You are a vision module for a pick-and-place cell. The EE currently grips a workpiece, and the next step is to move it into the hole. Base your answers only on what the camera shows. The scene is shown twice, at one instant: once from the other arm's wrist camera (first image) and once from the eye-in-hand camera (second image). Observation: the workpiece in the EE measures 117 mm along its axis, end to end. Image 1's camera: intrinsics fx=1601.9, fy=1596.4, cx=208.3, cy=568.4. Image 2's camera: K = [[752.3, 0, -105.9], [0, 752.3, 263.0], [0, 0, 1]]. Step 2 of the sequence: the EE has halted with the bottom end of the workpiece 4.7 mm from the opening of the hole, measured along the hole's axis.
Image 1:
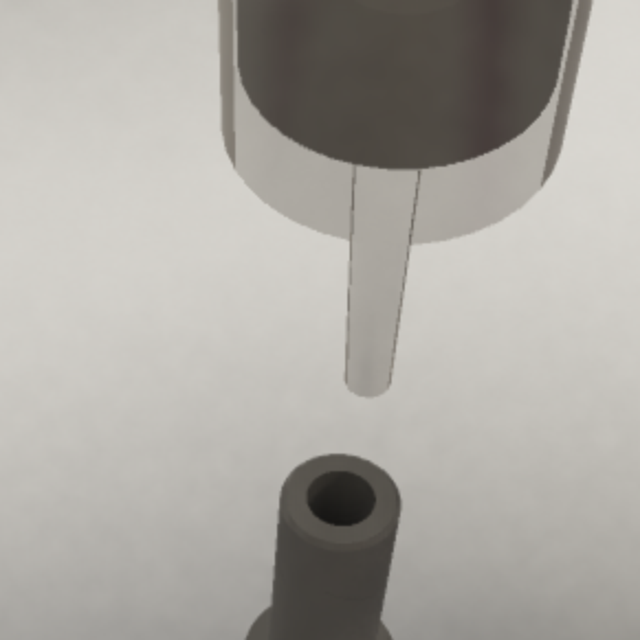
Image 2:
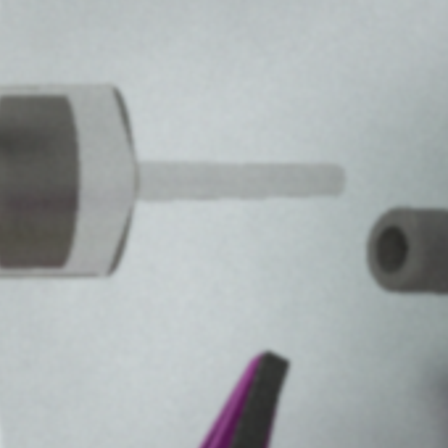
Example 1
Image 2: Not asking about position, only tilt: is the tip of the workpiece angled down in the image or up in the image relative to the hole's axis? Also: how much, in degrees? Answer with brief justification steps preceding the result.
Tip at (336, 180)
30 mm back along its center line: (46, 182)
If it were straight, that would be at (47, 169)
The difference has a component of 13.6 px down in the image
At about 9.78 px/mm, that's 13.6 / 9.78 = 1.4 mm
Its back end leans asin(1.4 / 30) = 3° that way, so its tip points up in the image
Final answer: Up, 3 deg

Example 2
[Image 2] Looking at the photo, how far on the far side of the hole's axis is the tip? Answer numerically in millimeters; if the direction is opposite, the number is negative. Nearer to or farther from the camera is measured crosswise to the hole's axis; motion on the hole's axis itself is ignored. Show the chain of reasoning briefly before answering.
Image 2: tip at (336, 180), hole at (391, 249)
Image 1: tip at (367, 379), hole at (341, 498)
Let g be the gap along the axis, d the offset away from image 2's camera, and s the offset downward in image 2
s ≈ -6.9 mm
In image 2 it looks 5.1 mm out along the axis: 0.83 g + 0.56 d + 0.03 s = 5.1
In image 1 it looks 0.8 mm across the axis (right is positive): -0.9 d - 0.43 s = 0.8
Solving: g = 4.8 mm, d = 2.4 mm
Final answer: 2.4

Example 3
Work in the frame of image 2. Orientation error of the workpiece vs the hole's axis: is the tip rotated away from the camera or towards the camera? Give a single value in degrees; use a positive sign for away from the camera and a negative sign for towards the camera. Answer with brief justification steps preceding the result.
If it were straight, the workpiece would be seen about 59° from end-on
It's seen about 60° from end-on
Its back end leans 60 - 59 = 1° away from the camera, so its tip points towards the camera
Final answer: -1

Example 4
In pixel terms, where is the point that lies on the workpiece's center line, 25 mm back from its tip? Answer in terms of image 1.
(392, 106)

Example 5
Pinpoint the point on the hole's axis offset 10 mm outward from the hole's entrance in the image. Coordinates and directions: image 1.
(352, 408)

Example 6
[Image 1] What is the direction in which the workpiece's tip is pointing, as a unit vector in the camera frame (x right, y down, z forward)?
[0.03, 0.53, 0.85]

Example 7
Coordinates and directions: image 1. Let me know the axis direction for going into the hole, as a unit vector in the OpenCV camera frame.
[-0.01, 0.56, 0.83]

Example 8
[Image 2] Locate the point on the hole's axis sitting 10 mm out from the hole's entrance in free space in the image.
(292, 246)

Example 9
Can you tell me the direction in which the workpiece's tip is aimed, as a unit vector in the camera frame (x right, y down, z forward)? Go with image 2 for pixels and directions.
[1.00, -0.01, 0.00]

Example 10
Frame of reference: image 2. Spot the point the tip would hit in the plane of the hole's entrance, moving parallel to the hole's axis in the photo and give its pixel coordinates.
(381, 181)

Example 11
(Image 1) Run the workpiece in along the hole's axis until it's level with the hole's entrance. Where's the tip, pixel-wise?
(361, 421)

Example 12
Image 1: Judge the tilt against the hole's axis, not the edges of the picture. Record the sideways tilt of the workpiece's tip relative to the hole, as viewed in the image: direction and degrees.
Right, 2°

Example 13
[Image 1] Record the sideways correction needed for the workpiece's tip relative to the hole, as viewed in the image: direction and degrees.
Left, 2°

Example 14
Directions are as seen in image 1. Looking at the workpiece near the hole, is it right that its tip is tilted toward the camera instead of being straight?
No

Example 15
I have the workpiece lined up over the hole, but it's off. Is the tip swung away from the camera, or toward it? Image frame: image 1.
Away from the camera.
